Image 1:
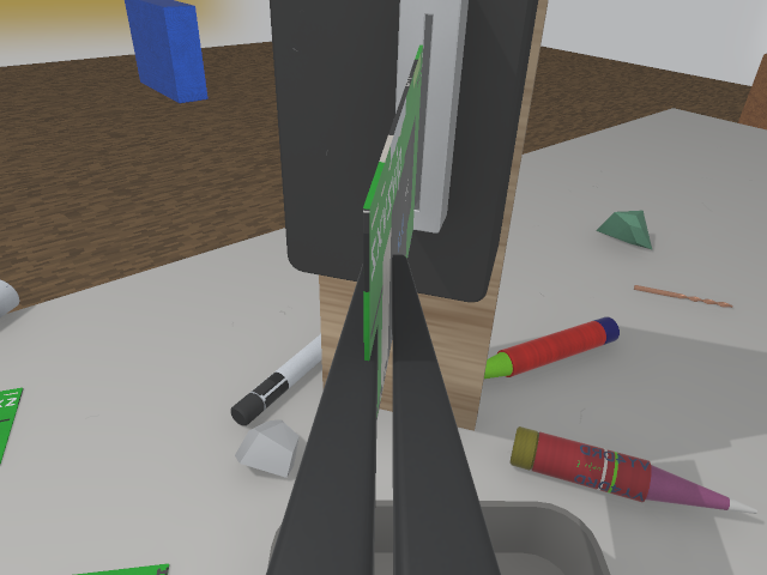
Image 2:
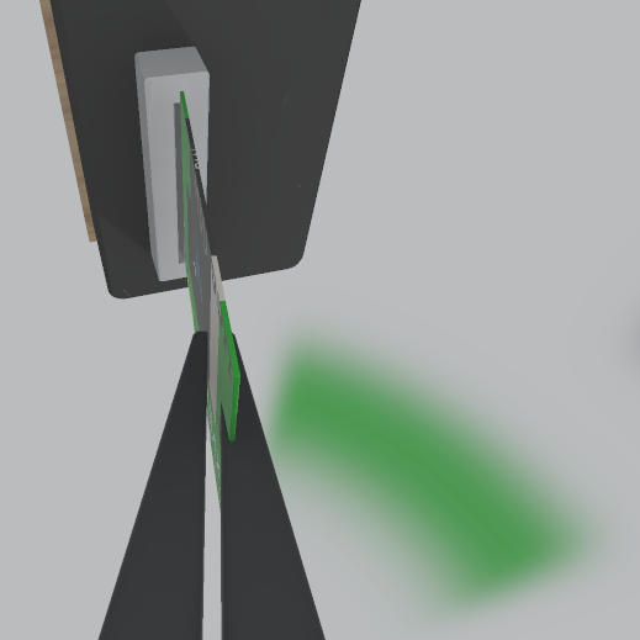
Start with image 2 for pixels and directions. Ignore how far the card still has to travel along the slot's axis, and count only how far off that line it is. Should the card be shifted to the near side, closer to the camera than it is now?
No
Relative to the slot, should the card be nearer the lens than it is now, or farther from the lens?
Farther
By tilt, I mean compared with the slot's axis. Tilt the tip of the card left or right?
Left
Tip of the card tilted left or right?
Right
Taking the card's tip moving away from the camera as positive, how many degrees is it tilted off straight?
7°
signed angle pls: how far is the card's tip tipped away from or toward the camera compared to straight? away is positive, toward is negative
+7°
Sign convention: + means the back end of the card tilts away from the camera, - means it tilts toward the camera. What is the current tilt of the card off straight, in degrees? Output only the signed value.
-7
